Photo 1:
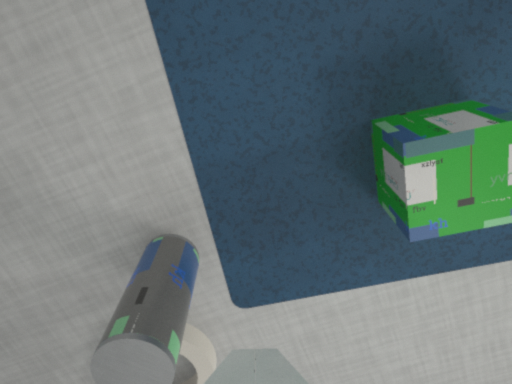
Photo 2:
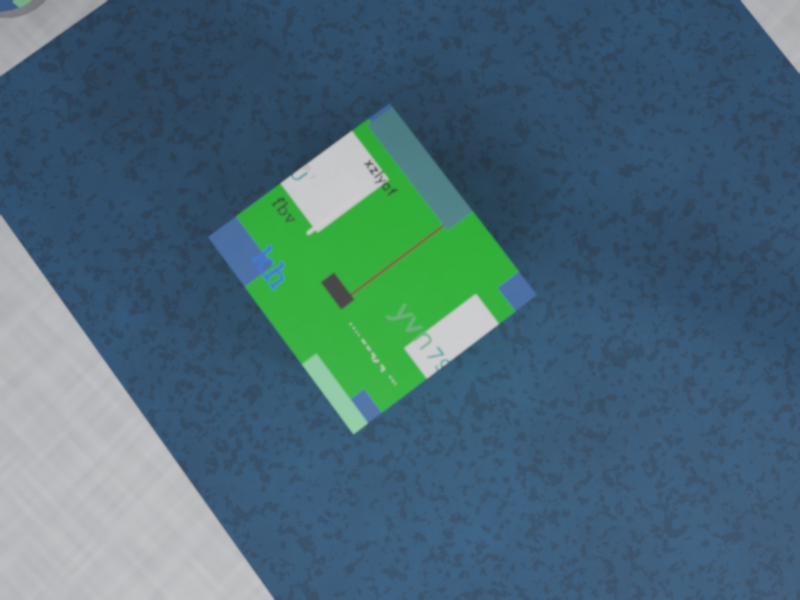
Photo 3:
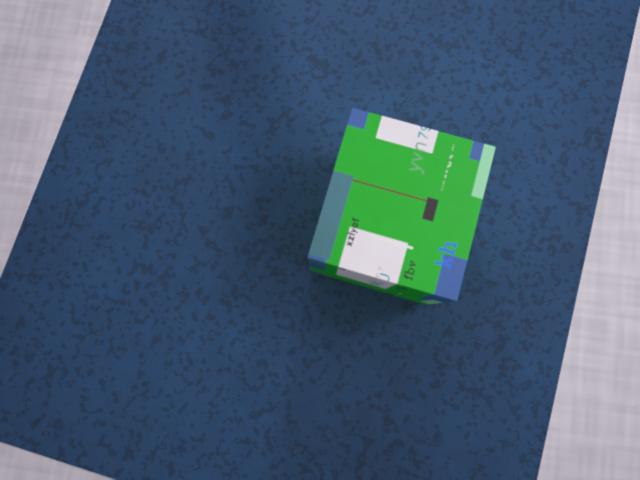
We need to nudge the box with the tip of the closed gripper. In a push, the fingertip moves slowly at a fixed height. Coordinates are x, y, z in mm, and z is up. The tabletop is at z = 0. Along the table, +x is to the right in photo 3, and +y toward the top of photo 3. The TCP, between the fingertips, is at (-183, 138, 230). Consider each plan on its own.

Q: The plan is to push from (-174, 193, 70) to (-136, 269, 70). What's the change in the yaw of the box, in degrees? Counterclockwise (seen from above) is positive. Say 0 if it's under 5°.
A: -29

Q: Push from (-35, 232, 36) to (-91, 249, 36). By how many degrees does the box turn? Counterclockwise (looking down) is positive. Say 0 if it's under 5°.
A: -12
